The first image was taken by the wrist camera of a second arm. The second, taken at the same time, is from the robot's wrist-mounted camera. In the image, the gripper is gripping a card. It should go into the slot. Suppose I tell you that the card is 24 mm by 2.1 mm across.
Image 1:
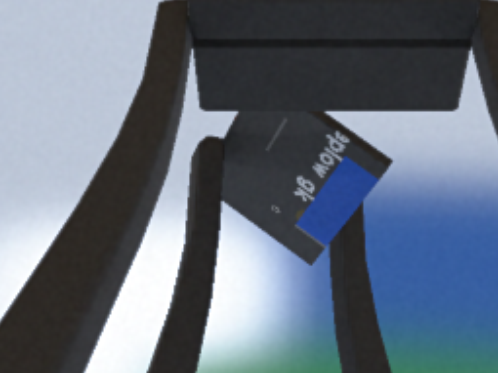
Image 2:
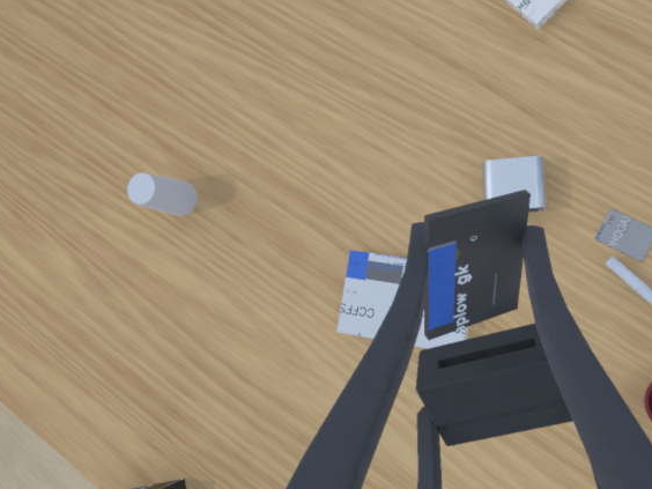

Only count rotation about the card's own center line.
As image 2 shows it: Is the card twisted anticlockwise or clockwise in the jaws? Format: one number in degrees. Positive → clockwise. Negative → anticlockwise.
-29.8

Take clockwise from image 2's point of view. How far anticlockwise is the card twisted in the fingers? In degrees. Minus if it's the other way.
29.8

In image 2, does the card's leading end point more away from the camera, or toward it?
away
